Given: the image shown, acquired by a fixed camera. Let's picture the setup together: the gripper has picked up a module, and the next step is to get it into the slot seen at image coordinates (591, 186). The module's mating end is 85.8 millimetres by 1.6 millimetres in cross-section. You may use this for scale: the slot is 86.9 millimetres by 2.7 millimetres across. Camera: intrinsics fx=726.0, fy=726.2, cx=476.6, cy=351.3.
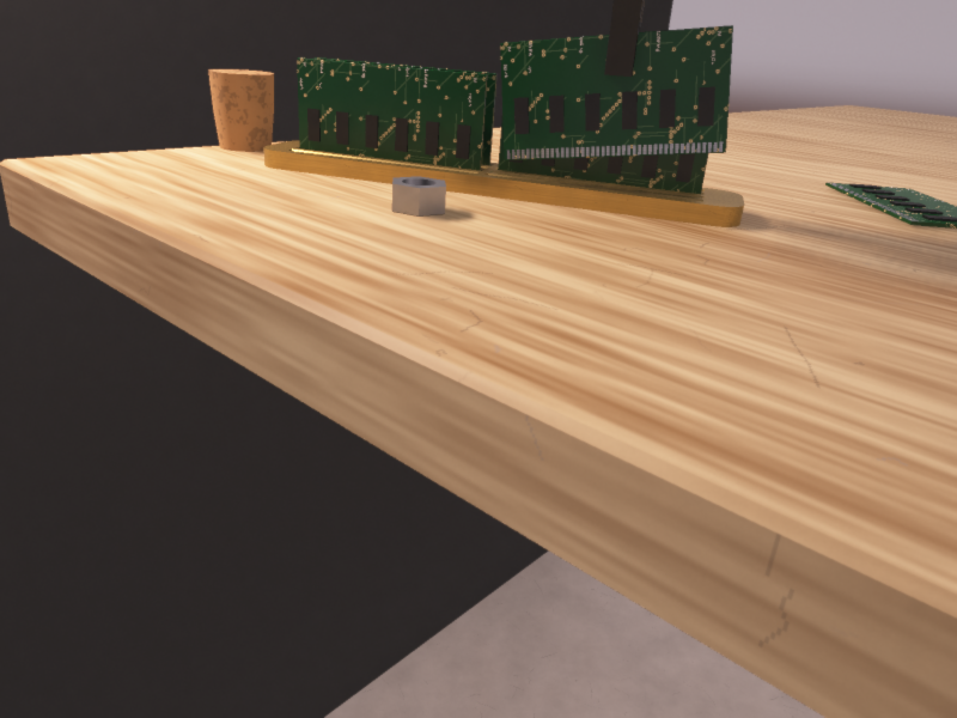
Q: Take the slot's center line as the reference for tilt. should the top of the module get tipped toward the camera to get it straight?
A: yes
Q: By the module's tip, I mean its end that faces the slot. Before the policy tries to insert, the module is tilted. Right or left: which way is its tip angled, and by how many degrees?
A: Right, 8 degrees
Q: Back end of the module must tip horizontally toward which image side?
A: Right
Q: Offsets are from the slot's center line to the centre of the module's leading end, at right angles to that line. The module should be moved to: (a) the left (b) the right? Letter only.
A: a
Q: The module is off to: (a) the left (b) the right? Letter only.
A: b
